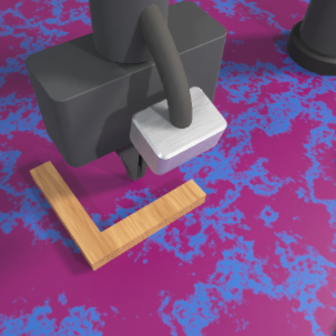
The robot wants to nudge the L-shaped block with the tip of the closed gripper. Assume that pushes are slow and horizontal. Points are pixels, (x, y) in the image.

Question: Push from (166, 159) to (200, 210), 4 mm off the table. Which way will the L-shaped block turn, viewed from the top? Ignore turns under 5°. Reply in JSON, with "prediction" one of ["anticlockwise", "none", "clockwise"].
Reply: {"prediction": "clockwise"}
